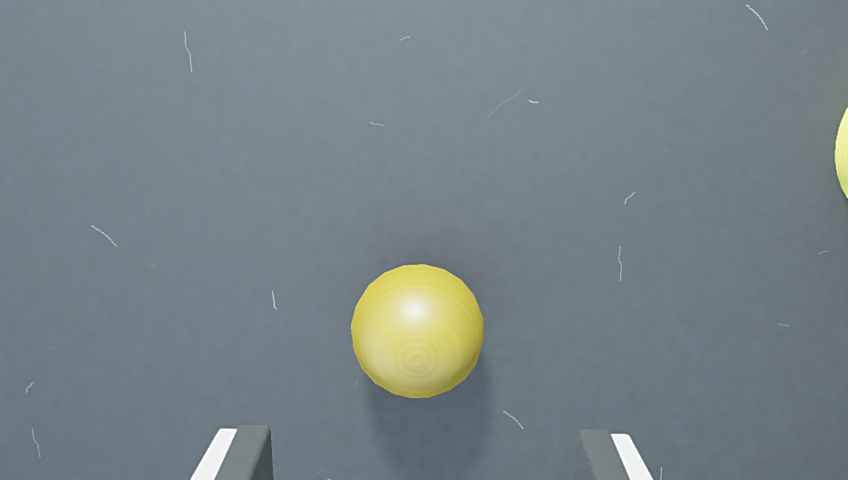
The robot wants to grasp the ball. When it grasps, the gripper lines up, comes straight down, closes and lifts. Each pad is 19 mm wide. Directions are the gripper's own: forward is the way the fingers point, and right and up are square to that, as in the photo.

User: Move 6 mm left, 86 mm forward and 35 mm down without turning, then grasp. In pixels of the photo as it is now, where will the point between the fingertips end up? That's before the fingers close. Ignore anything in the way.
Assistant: (407, 408)

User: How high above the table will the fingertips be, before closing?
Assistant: 31 mm

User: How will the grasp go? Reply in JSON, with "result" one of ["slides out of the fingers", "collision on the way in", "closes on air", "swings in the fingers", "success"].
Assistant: {"result": "slides out of the fingers"}
